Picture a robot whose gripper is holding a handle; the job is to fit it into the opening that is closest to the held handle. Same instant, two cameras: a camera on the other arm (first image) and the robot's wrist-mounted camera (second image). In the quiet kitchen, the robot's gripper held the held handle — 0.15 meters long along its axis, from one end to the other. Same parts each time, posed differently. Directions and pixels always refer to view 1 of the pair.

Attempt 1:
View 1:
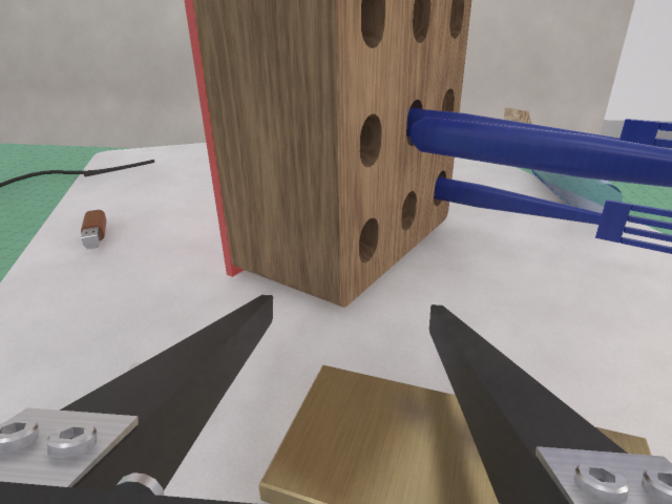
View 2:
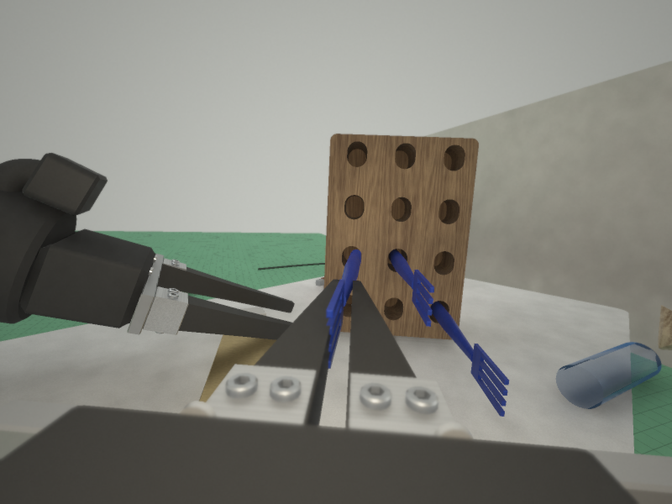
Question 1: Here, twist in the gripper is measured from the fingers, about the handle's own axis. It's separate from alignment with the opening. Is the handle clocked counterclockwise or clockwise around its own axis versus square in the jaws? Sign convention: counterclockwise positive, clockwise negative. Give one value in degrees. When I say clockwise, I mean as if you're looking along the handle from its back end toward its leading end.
0
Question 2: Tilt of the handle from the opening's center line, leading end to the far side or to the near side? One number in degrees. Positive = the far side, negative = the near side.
+3
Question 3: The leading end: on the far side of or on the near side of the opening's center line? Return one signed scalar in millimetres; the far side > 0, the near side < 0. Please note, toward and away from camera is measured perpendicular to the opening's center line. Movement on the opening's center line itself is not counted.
+2.6
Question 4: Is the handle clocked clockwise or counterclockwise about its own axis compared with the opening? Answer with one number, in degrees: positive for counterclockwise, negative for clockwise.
0
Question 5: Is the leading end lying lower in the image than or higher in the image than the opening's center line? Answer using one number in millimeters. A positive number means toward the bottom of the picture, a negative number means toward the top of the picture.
-4.9

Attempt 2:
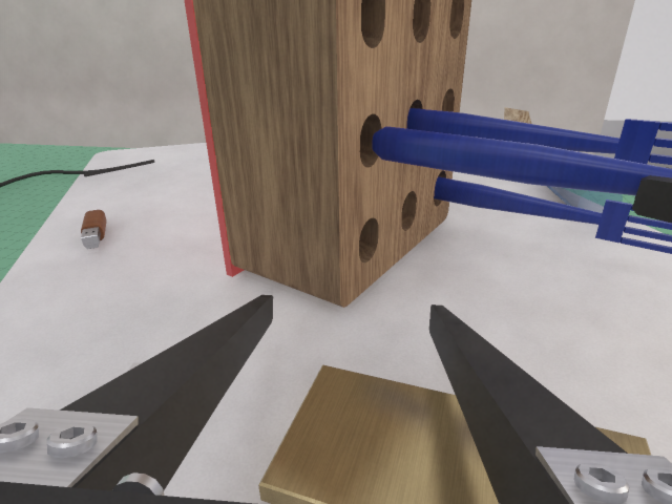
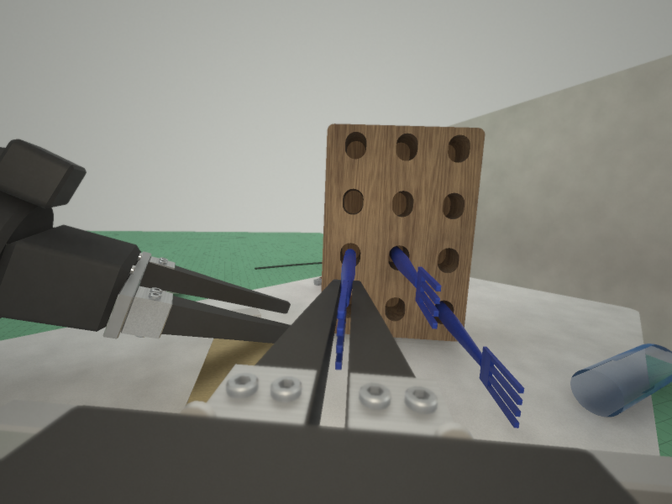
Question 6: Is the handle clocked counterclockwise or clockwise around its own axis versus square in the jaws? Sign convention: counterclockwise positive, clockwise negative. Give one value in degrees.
0
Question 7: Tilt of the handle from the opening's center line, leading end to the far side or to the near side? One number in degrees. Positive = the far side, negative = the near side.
0
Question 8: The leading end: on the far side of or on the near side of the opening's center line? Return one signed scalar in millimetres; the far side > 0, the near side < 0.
0.0
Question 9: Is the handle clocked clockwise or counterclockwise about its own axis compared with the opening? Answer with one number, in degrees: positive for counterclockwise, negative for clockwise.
0
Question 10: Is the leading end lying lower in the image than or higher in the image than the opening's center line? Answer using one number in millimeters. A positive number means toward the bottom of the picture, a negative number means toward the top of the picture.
0.0
